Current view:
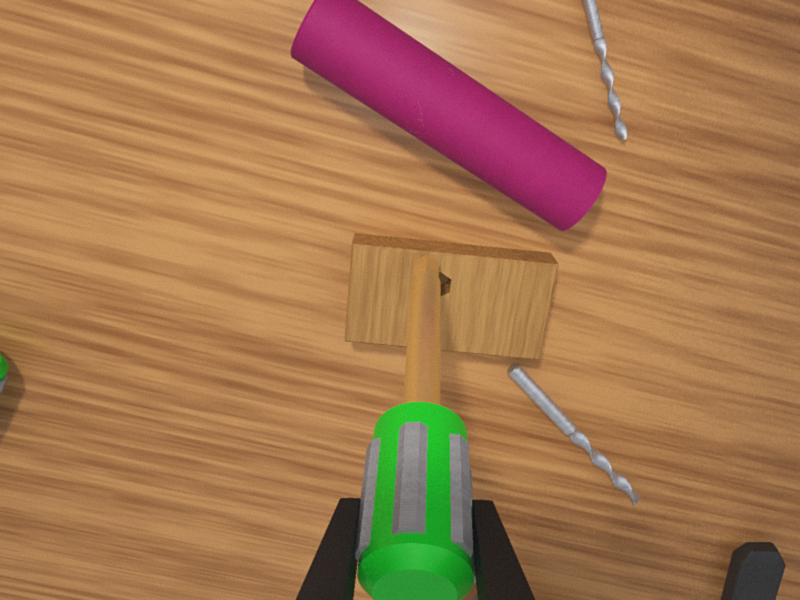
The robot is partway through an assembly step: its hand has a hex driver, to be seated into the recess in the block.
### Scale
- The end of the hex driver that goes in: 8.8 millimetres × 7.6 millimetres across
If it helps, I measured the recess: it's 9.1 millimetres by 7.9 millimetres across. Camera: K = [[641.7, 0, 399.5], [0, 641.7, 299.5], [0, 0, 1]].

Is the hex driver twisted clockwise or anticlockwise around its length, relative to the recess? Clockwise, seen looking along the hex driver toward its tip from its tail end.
Anticlockwise
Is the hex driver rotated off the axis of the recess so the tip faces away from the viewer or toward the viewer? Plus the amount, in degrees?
Toward, 13°
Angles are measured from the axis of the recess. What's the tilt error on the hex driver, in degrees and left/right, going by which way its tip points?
4° right
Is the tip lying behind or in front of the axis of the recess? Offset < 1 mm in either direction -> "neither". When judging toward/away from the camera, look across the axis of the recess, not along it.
In front
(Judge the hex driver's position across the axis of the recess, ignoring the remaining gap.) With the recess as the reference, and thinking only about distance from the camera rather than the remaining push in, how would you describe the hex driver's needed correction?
Further from the camera
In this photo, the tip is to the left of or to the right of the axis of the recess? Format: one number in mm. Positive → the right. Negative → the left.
-3.1
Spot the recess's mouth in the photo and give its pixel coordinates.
(438, 284)
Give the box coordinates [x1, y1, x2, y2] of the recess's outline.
[425, 272, 451, 297]
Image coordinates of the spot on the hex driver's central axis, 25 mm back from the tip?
(424, 312)
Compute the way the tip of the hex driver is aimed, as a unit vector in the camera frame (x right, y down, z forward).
[0.05, -0.57, 0.82]
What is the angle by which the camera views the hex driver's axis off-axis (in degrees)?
32°
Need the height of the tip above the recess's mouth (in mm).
2.5 mm
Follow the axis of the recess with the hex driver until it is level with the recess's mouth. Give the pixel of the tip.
(426, 263)
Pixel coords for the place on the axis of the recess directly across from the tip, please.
(438, 287)
